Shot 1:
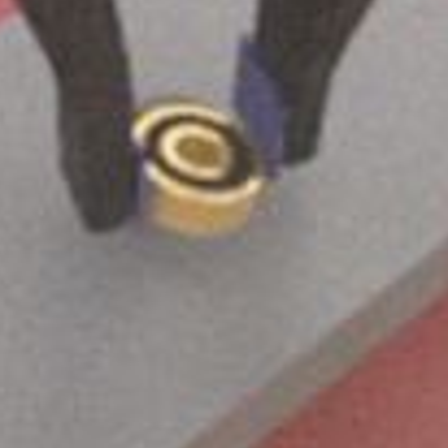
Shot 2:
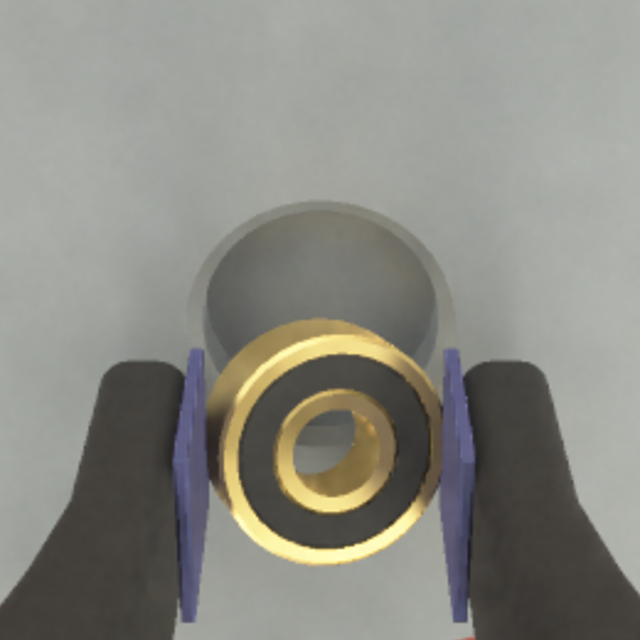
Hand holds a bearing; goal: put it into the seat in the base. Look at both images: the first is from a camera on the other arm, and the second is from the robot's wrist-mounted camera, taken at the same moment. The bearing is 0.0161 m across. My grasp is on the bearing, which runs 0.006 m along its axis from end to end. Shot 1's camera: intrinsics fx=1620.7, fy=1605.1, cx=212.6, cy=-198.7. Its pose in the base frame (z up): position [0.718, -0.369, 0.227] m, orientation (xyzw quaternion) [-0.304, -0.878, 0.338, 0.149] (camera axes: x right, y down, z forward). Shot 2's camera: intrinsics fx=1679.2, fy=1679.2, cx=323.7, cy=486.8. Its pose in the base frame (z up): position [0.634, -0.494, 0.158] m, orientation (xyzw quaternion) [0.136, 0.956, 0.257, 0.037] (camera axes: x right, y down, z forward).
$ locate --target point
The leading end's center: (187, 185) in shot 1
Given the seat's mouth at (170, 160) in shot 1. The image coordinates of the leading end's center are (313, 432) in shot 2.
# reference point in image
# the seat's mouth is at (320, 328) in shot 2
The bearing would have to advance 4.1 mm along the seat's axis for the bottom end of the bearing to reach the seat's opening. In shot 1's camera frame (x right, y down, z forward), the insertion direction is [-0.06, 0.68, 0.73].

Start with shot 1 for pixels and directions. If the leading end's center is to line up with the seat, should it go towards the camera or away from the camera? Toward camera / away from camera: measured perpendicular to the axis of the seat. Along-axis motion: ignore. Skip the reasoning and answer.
Away
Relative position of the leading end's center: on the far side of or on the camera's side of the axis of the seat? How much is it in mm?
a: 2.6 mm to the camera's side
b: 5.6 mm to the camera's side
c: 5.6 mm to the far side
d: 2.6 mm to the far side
b
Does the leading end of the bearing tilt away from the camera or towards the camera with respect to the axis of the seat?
Towards
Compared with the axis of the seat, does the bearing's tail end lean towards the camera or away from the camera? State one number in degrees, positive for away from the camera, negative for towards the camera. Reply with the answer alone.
18
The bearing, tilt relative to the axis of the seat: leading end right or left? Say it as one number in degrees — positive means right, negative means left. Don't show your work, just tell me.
-9
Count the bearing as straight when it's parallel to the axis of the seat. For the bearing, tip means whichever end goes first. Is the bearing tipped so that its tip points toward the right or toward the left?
Its tip points toward the left.
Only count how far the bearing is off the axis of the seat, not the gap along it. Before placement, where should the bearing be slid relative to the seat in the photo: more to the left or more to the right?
It should be slid more to the left.
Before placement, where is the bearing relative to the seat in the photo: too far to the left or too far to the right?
It's too far to the right.
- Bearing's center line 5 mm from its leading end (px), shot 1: (196, 154)
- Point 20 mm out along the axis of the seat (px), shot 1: (177, 70)
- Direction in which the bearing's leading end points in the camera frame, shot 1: [-0.23, 0.85, 0.47]
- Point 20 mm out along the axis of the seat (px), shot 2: (320, 468)
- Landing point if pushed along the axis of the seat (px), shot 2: (314, 405)
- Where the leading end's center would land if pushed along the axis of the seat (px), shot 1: (185, 202)
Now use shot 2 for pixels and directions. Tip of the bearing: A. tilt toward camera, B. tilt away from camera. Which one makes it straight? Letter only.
A
